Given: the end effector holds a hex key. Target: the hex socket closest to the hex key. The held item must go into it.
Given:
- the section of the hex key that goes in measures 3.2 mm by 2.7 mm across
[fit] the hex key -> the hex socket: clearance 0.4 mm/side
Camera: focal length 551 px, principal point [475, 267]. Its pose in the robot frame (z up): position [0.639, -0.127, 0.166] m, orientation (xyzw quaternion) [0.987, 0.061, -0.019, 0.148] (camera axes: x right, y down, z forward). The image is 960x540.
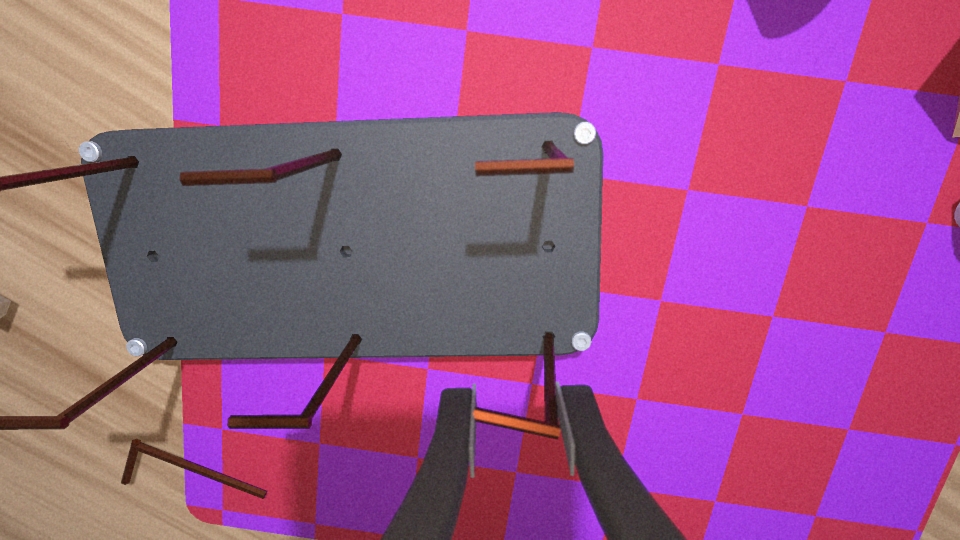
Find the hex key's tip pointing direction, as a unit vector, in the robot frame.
[0.06, 0.01, -1.00]
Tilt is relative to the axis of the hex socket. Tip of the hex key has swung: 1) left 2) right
2
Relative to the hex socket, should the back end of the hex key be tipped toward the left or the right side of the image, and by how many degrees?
Toward the right side, 3 degrees
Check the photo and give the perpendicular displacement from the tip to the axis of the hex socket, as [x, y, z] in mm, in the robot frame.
[0.1, 0.1, 0.0]
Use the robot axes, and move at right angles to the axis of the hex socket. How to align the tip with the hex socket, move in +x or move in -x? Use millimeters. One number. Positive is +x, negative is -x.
0
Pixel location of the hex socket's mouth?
[548, 336]
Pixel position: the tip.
[548, 337]
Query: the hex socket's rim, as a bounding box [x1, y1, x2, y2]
[542, 331, 555, 341]
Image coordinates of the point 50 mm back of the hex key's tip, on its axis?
[551, 431]
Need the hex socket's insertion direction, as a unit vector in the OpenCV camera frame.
[0.06, -0.29, 0.96]
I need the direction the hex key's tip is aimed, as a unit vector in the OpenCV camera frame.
[0.11, -0.29, 0.95]
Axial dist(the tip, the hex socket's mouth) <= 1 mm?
yes
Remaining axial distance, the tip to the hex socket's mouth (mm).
0 mm
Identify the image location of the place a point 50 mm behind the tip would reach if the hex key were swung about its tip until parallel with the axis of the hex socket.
[564, 431]
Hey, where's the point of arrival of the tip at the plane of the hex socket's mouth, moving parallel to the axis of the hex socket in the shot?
[548, 336]
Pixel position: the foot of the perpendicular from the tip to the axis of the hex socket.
[548, 336]
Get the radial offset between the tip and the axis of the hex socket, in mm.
0 mm
